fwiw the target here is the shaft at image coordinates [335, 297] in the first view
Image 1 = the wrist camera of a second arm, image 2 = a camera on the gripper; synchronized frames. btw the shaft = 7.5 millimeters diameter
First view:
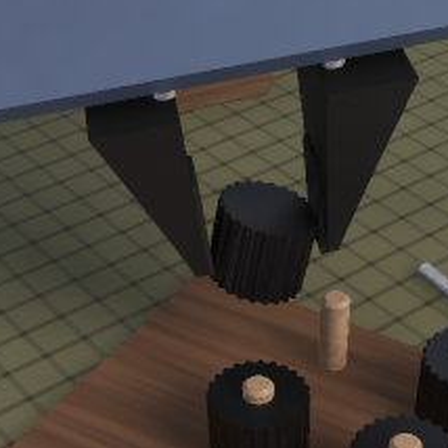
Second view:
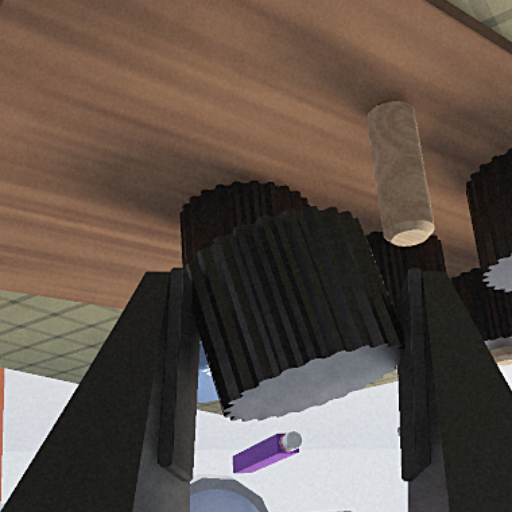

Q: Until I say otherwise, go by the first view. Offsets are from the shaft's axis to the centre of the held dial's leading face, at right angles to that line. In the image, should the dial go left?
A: No
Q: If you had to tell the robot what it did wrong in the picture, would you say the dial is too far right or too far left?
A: I'd say it's too far left.
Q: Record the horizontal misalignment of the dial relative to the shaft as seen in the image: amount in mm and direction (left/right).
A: 21 mm left
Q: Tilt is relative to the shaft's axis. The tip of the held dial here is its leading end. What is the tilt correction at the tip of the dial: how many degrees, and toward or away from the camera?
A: 2° away from the camera
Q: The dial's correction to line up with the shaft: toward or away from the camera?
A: Toward
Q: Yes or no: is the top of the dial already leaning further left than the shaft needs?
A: no
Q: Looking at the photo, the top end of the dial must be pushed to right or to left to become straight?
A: left
